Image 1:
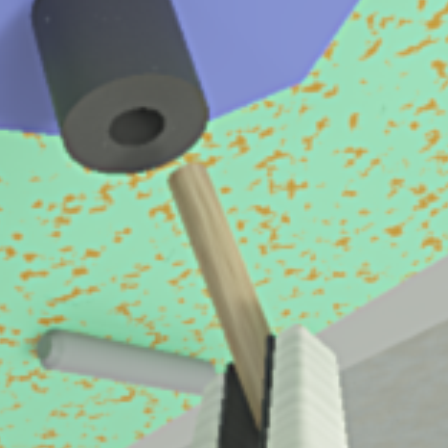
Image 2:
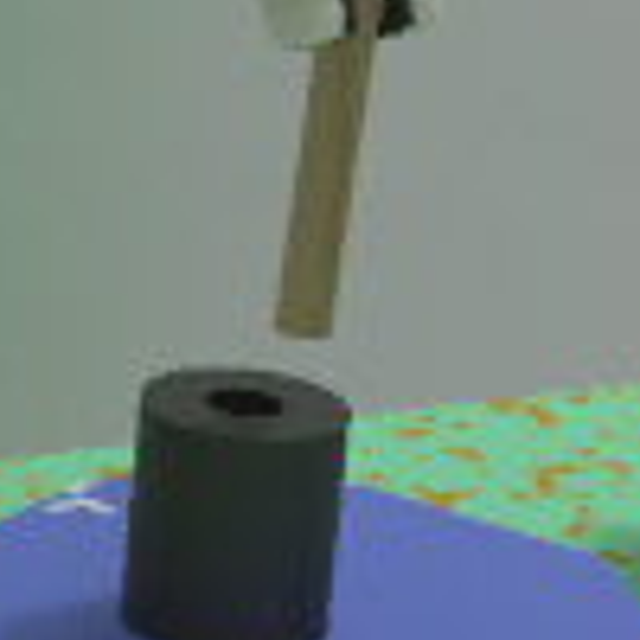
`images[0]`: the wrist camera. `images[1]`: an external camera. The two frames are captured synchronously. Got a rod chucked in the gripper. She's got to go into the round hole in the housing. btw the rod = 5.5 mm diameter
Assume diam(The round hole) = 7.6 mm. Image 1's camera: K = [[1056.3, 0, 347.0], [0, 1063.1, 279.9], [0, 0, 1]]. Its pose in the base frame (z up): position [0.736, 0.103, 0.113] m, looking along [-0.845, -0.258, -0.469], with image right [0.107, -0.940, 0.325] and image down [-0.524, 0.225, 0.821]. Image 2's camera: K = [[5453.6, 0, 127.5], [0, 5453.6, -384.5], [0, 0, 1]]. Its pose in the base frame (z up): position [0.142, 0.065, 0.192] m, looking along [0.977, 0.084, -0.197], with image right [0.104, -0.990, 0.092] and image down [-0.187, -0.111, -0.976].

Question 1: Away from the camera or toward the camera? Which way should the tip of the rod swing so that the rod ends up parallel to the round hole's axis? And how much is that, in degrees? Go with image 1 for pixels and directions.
Away, 0.3°
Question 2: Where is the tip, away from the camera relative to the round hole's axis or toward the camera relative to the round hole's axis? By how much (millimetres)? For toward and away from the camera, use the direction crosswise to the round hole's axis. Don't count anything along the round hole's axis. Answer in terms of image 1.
Away, 2.3 mm
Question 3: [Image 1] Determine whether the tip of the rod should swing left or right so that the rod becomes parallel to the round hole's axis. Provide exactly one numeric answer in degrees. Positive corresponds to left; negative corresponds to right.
-2.5
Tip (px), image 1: (187, 177)
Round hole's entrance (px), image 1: (137, 127)
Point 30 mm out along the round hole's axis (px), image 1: (195, 318)
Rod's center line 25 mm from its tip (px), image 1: (249, 337)
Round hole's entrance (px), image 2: (245, 402)
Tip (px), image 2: (302, 329)
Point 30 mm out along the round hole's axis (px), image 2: (277, 93)
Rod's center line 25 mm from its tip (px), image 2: (341, 71)
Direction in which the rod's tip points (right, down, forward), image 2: [-0.14, 0.97, 0.20]
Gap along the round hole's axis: 8.3 mm
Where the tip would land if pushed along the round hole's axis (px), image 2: (293, 414)
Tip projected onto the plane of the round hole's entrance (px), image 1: (172, 128)
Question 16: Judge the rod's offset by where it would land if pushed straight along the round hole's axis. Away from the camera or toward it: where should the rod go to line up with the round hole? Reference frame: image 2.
Away from it
